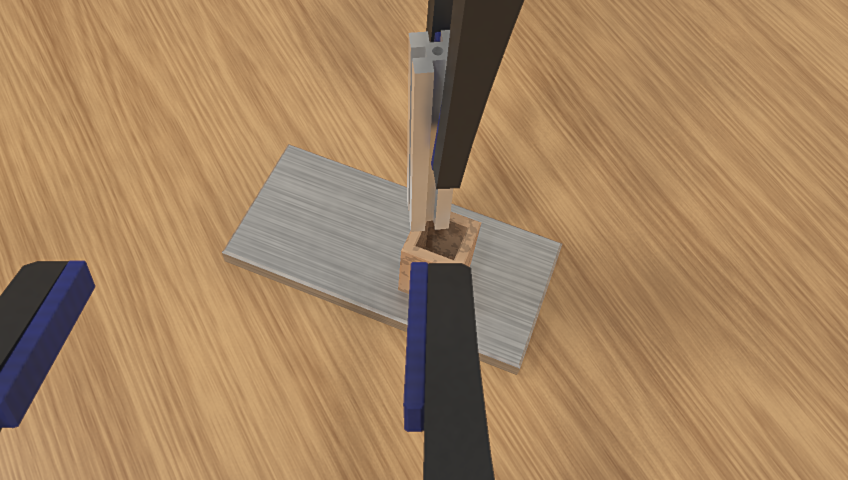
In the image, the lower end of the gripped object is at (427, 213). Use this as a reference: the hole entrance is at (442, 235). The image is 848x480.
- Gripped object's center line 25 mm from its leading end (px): (430, 162)
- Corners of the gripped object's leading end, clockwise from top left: (406, 199), (443, 195), (448, 228), (411, 232)
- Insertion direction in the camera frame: [-0.07, 0.49, 0.87]
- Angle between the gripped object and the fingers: 7 degrees
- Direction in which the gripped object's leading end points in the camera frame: [-0.03, 0.45, 0.89]
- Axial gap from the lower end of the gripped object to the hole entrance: 11.2 mm
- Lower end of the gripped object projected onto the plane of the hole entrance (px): (424, 234)
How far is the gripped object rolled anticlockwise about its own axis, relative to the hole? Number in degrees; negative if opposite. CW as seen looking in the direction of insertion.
28
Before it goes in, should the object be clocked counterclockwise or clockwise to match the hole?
clockwise
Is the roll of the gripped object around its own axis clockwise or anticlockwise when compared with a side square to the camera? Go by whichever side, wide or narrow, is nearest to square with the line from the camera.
Anticlockwise
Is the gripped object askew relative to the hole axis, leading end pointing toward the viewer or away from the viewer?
Away
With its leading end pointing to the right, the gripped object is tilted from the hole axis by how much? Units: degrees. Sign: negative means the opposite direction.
2
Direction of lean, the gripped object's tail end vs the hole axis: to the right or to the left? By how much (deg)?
2 degrees left
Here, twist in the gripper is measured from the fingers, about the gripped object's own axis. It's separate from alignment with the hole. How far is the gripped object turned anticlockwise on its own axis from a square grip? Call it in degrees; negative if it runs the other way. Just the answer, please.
0
